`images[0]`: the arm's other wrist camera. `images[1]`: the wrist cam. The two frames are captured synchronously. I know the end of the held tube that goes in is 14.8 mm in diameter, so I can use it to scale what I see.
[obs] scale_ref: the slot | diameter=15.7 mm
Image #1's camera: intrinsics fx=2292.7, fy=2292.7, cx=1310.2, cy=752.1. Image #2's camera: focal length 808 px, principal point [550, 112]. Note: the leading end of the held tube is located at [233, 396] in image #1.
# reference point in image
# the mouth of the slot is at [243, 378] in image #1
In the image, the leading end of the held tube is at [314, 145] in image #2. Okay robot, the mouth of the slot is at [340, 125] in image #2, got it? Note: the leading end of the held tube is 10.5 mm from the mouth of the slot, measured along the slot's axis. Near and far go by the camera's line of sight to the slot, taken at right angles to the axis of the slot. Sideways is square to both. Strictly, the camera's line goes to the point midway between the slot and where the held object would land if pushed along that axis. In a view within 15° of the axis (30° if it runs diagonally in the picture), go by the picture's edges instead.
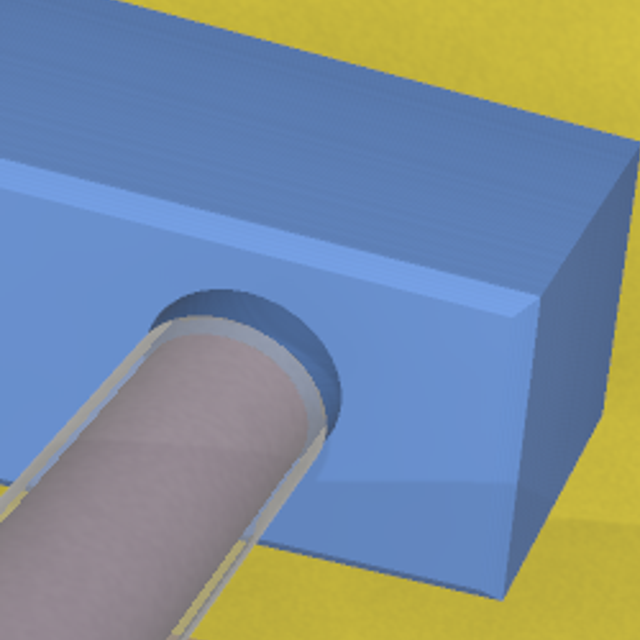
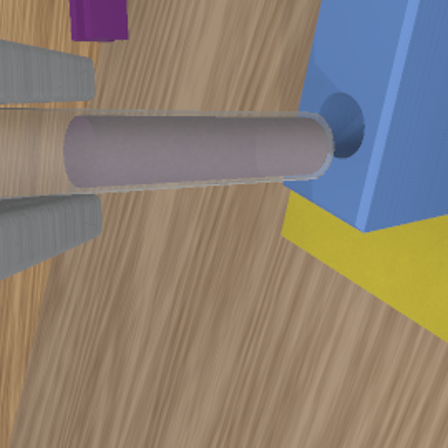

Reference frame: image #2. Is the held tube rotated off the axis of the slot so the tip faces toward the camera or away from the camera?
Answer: Toward
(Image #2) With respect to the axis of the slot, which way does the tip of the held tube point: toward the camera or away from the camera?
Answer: Toward
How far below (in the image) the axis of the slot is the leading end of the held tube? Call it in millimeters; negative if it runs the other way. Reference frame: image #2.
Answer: 4.1
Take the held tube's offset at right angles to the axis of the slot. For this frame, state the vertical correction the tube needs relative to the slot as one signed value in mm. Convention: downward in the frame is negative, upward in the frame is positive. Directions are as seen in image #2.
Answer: +4.1 mm
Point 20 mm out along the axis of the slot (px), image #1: [148, 488]
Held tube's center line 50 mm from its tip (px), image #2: [74, 151]
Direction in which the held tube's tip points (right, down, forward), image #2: [0.59, 0.01, 0.80]
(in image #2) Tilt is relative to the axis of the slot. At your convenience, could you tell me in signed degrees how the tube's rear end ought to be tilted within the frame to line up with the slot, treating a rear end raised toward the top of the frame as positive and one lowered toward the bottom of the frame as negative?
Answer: -3°
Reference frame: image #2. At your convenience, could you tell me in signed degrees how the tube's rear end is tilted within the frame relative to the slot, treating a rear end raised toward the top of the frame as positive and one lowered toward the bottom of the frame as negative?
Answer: +3°
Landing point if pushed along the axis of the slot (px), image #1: [280, 342]
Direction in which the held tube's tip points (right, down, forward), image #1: [0.01, -0.61, 0.79]
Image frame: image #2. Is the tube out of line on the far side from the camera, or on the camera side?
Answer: On the camera side, 2.7 mm.
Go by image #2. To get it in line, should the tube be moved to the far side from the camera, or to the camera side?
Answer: To the far side from the camera, 2.7 mm.
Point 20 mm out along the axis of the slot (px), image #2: [270, 130]
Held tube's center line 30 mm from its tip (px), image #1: [61, 611]
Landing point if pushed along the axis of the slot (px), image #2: [350, 142]
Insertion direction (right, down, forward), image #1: [-0.03, -0.55, 0.84]
